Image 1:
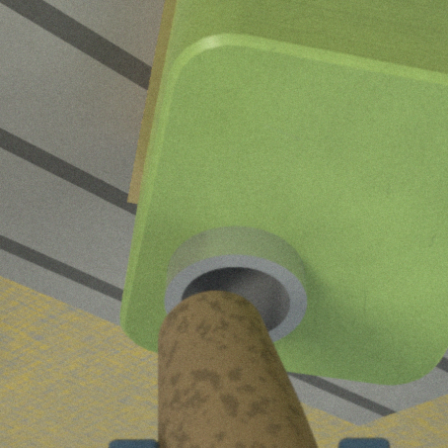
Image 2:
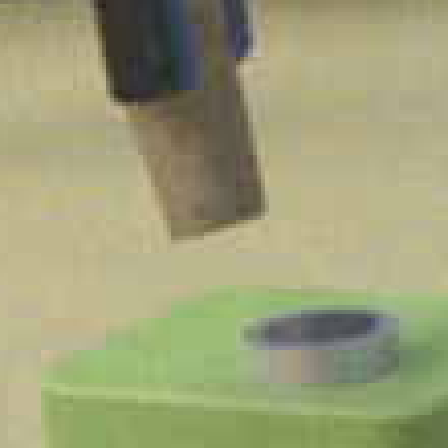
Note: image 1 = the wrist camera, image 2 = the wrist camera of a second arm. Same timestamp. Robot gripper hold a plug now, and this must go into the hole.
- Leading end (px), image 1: x=211, y=336
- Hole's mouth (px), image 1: x=235, y=304
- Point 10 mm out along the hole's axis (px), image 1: x=235, y=345
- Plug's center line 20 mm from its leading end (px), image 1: x=230, y=422
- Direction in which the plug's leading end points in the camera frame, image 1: [-0.18, -0.34, 0.92]
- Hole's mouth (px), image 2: x=319, y=327
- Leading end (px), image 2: x=219, y=227
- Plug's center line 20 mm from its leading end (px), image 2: x=190, y=121
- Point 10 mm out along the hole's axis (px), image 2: x=316, y=275
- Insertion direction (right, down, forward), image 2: [0.13, 0.91, 0.40]
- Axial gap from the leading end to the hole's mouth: 21 mm
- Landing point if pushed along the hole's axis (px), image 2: x=229, y=334
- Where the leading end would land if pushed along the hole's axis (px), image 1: x=215, y=247
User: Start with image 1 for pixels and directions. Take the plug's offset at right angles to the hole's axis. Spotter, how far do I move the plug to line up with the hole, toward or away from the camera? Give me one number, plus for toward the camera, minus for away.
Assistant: -17 mm
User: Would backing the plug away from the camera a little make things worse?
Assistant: No
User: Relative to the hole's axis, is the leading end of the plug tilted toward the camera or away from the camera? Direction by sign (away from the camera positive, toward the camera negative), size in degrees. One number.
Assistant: +15
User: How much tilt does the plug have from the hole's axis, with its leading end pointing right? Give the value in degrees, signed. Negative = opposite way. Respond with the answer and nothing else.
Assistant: -10
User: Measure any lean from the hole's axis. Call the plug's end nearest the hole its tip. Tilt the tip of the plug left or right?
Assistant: Right
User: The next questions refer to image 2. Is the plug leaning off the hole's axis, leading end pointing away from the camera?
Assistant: No
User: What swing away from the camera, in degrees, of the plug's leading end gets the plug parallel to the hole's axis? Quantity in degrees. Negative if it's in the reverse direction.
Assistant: +15
